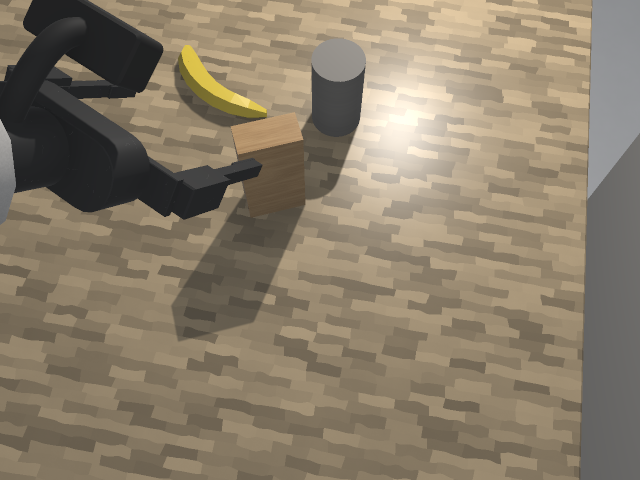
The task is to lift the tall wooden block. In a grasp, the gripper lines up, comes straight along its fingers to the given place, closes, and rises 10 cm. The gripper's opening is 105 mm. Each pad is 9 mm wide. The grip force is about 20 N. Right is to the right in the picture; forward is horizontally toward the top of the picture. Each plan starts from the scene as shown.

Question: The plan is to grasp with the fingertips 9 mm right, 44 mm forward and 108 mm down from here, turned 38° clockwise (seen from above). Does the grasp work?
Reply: No

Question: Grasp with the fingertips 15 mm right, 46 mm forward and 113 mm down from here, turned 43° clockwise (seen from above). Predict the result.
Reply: It slips out as the fingers close.

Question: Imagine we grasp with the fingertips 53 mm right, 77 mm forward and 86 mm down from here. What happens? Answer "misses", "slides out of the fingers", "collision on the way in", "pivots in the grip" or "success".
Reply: slides out of the fingers
